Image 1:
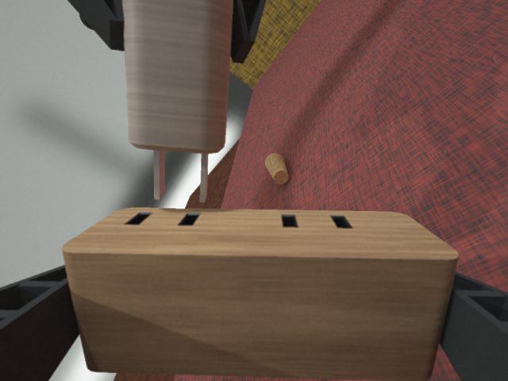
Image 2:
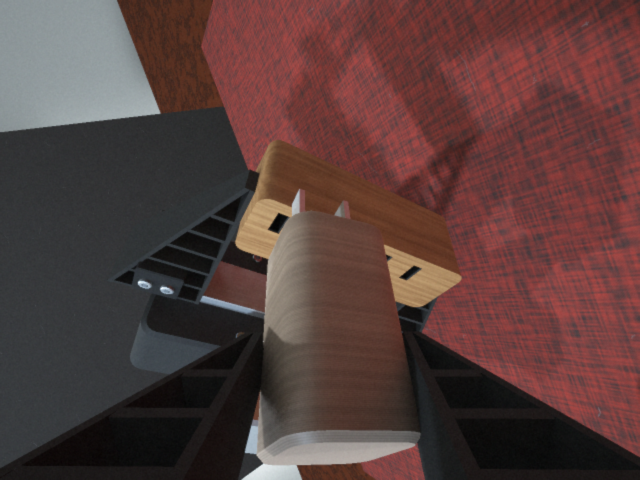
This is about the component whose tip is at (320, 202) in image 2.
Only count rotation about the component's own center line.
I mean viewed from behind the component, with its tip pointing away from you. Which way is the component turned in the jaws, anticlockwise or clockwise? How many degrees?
Clockwise, 24°
